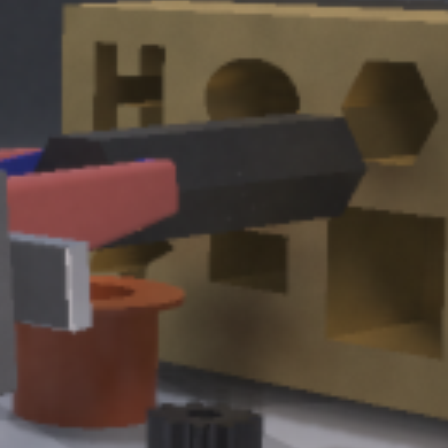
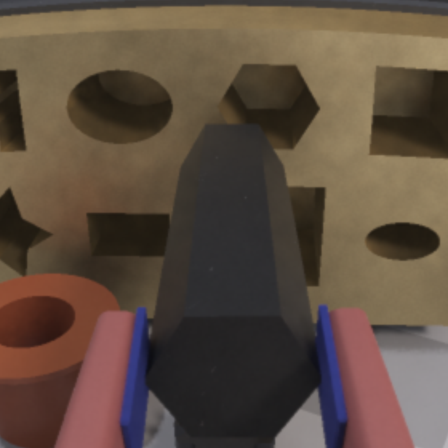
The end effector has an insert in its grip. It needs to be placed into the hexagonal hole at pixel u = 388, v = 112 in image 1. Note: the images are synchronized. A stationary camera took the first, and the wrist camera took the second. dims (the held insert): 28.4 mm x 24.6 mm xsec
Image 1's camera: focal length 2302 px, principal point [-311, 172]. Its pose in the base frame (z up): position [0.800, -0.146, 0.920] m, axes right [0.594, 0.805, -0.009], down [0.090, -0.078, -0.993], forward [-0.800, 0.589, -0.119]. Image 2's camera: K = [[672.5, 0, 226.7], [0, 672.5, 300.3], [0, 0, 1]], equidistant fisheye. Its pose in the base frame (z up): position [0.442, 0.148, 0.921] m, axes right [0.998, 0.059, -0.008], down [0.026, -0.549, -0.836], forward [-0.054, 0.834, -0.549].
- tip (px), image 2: [232, 166]
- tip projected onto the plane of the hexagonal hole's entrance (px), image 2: [234, 148]

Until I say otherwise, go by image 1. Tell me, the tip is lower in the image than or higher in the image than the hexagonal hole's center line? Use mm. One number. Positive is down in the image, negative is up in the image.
11.0

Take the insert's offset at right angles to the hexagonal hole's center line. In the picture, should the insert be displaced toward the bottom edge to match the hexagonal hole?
No

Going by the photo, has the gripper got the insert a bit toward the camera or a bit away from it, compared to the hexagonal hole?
A bit away from the camera, 11.8 mm.
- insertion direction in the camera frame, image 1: [0.80, -0.08, 0.59]
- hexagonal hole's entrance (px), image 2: [268, 107]

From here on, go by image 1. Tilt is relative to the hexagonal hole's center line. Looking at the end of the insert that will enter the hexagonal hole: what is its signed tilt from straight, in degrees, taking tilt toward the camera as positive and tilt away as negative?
-3.2°

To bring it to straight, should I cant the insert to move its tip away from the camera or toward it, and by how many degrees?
Tip toward the camera, 3.2°
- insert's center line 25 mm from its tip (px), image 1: [257, 171]
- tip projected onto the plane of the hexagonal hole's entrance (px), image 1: [355, 160]
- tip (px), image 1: [318, 164]
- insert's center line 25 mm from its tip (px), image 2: [232, 203]

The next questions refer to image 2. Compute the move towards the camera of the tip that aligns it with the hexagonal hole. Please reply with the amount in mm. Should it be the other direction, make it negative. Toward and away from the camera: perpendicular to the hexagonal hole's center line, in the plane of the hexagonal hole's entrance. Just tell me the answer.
13.5

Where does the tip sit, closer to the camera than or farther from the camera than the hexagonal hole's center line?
farther
